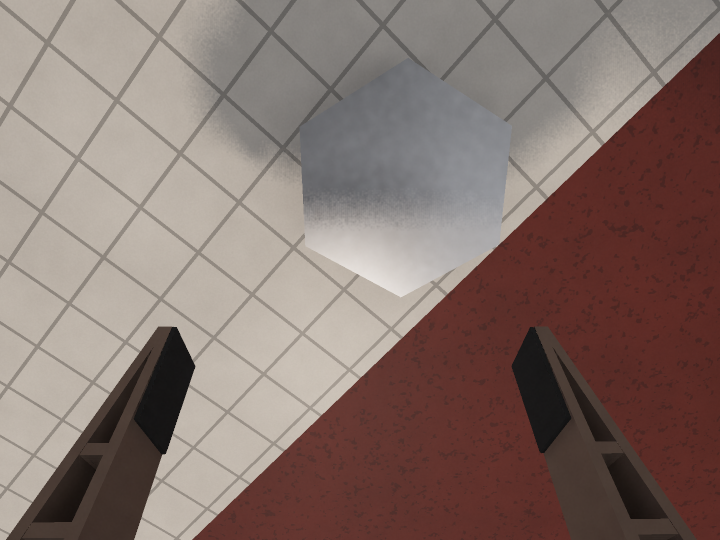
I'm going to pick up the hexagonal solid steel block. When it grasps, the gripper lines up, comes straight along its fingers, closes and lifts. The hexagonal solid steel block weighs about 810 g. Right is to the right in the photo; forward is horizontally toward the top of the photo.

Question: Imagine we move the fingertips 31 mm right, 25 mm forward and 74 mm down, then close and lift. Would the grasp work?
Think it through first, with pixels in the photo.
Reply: Open fingertips: (325, 203) and (531, 204)
Their height above the table: 6 mm
Way in: a finger hits the hexagonal solid steel block at (315, 250).
Answer: No.
